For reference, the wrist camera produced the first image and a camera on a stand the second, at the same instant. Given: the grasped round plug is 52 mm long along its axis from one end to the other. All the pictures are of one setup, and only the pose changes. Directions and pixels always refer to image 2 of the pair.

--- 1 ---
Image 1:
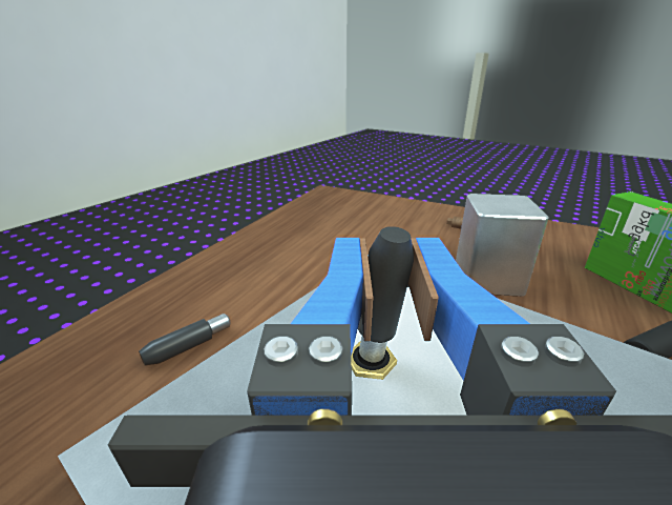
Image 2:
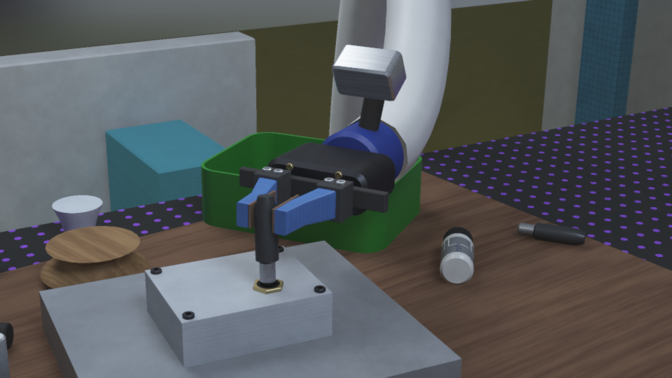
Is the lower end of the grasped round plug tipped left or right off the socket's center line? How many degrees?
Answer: Right, 1 deg
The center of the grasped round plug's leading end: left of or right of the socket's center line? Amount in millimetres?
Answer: Left, 0.2 mm
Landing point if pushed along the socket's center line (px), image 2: [267, 283]
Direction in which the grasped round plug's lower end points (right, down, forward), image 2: [0.01, 0.98, 0.22]

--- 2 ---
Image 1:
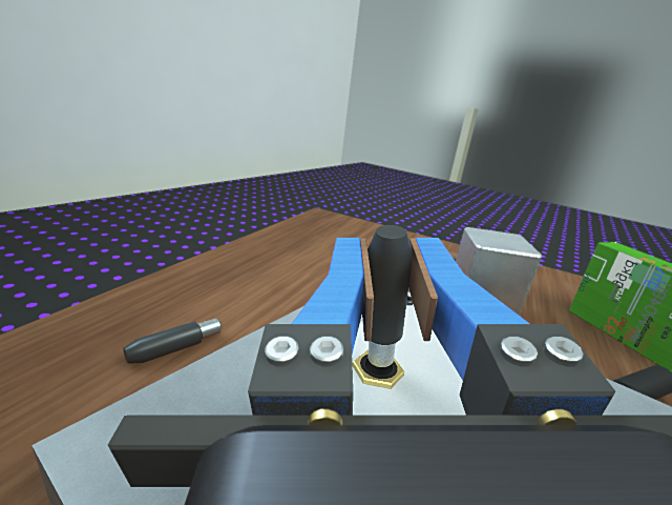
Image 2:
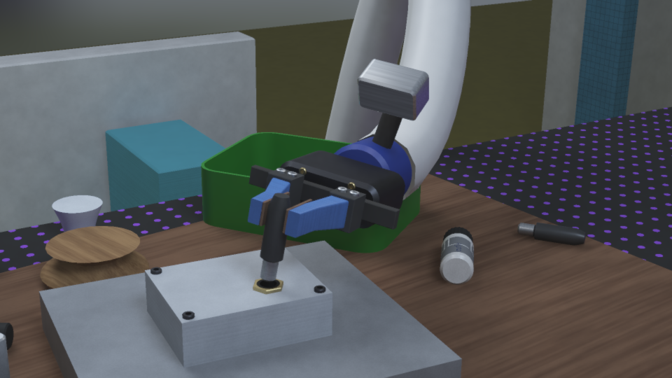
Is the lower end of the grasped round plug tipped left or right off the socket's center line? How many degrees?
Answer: Left, 10 deg
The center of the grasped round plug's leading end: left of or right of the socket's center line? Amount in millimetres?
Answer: Left, 0.3 mm
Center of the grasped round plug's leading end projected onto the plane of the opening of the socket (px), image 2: [267, 283]
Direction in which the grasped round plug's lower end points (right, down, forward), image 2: [-0.17, 0.94, 0.28]

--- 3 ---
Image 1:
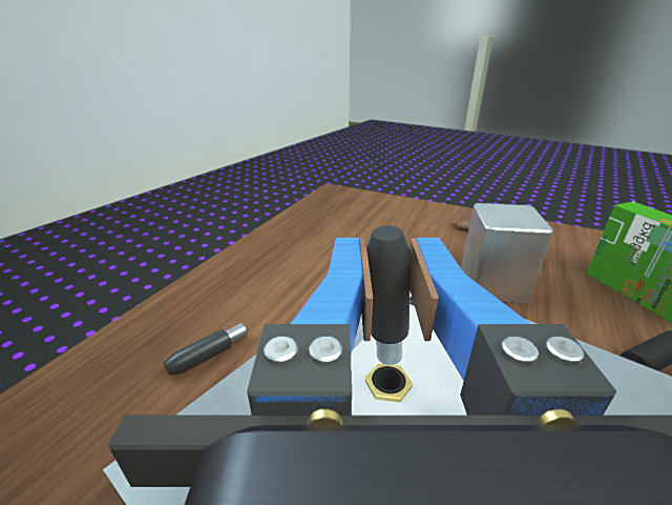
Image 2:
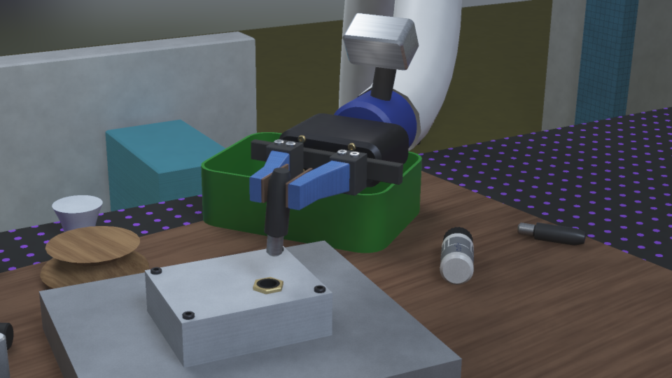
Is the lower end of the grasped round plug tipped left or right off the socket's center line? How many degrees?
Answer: Left, 5 deg
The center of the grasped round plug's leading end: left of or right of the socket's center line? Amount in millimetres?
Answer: Right, 3.5 mm
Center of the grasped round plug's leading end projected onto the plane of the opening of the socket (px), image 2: [274, 280]
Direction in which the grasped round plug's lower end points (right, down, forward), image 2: [-0.10, 0.93, 0.36]

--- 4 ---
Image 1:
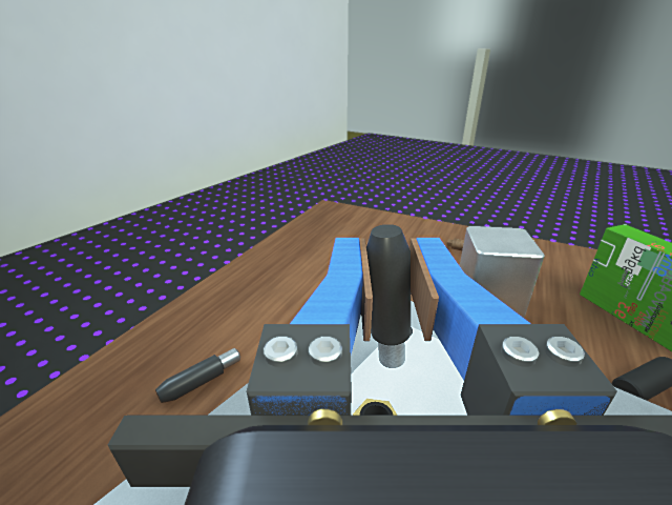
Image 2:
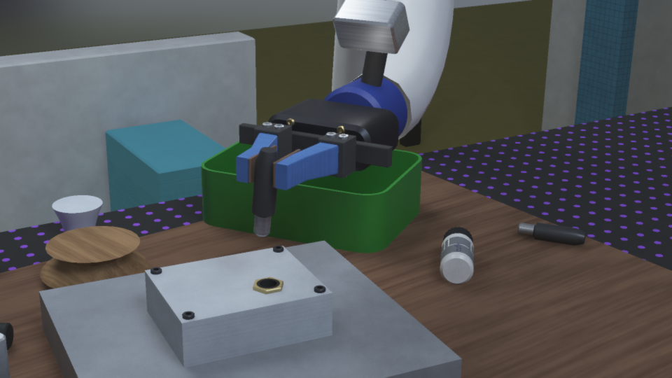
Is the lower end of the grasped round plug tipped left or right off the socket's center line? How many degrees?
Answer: Left, 5 deg
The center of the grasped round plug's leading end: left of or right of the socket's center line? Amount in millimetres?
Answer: Left, 3.4 mm
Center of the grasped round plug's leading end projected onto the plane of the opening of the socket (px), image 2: [262, 282]
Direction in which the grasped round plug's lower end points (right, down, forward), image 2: [-0.10, 0.91, 0.39]

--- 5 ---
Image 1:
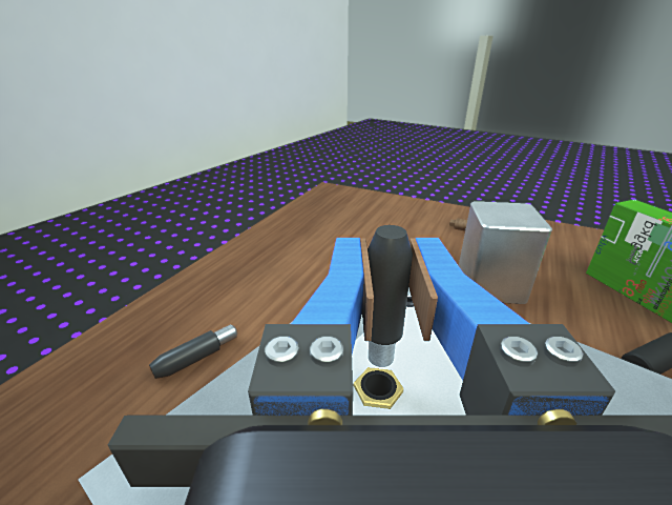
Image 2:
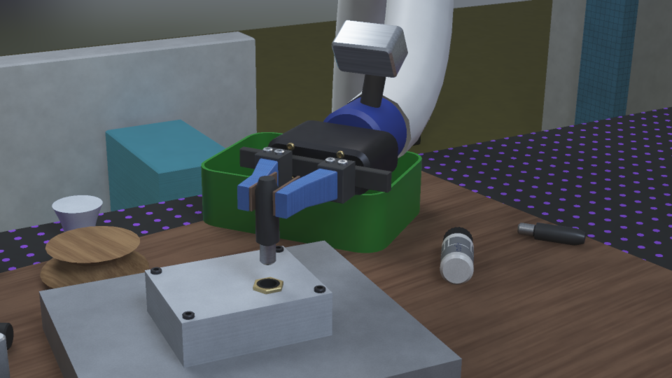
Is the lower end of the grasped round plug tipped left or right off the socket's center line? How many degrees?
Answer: 0 deg
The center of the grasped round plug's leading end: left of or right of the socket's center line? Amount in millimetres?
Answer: 0.0 mm
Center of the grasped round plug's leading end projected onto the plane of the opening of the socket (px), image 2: [268, 283]
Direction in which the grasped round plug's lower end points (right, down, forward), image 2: [-0.01, 0.94, 0.35]
